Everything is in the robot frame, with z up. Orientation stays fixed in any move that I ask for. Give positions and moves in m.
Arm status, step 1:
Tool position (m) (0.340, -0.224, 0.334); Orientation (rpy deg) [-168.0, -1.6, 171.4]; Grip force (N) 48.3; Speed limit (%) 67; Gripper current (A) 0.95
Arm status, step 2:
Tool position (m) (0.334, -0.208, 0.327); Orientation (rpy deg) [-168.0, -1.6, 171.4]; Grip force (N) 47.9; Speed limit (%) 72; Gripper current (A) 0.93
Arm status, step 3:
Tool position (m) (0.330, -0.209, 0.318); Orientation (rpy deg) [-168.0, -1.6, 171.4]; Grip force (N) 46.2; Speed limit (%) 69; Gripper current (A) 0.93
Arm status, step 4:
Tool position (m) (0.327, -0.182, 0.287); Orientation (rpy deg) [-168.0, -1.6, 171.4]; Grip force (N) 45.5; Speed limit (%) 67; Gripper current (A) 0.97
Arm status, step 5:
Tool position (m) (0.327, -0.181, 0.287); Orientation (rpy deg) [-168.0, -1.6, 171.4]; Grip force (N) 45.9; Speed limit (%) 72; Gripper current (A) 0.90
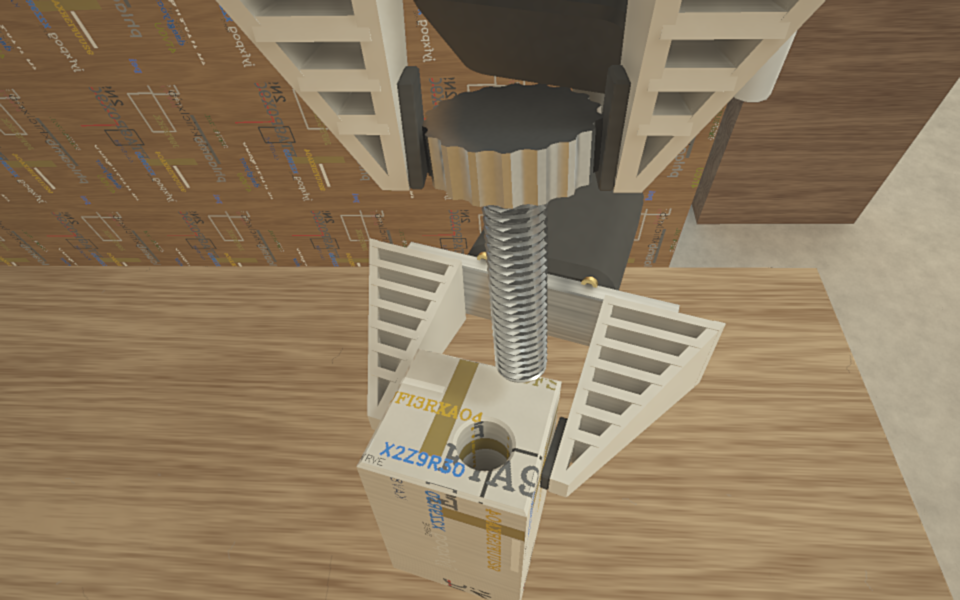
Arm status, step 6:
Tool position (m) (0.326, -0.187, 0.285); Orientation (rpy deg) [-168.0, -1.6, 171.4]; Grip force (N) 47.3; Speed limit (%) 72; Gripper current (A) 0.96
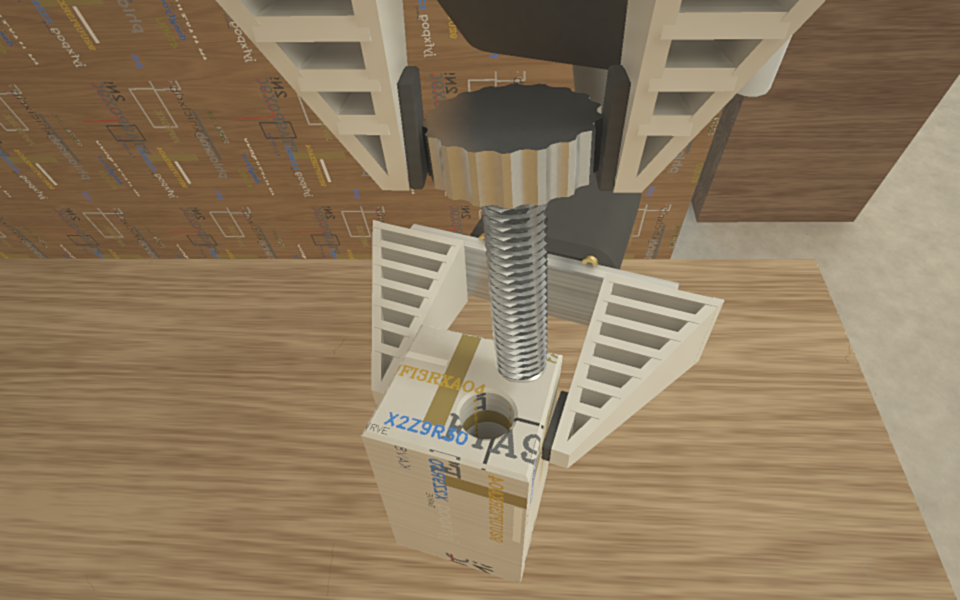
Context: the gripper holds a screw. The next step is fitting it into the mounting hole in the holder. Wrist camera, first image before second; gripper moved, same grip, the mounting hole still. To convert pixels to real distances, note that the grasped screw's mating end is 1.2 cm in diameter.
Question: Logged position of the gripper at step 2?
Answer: (0.334, -0.208, 0.327)
